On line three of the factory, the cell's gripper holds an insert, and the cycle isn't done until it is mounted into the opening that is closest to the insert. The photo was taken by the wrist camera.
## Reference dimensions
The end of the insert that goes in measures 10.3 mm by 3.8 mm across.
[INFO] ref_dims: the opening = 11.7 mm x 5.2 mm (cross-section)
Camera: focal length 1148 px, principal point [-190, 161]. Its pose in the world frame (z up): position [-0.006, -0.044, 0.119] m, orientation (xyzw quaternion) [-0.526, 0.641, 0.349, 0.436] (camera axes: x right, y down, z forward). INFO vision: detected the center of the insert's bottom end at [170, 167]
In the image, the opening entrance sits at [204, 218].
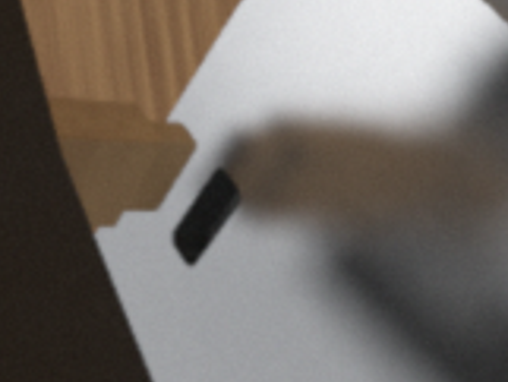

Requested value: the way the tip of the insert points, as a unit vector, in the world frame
[-0.02, -0.02, -1.00]

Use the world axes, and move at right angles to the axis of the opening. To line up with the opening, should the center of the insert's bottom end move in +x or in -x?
-x

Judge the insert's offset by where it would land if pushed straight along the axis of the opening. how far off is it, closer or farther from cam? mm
farther, 1 mm

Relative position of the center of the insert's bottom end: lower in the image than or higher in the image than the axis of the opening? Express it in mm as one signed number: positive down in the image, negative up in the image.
-5

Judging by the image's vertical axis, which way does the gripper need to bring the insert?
Down

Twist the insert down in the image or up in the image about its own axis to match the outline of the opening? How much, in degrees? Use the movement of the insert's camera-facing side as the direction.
down, 1.9°

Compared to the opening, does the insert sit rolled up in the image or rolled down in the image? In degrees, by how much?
up, 1.9°

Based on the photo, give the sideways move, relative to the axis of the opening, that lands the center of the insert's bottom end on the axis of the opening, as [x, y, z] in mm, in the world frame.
[-5.6, -0.3, 0.0]
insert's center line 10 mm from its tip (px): [91, 165]
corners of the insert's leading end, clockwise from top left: [183, 122], [199, 144], [157, 211], [142, 189]
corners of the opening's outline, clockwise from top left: [219, 162], [244, 197], [190, 272], [168, 237]
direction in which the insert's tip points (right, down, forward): [0.93, 0.03, 0.36]
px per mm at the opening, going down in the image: 9.3
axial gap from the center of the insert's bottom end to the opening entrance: 3 mm
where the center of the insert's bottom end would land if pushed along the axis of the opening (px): [195, 168]
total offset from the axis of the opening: 6 mm
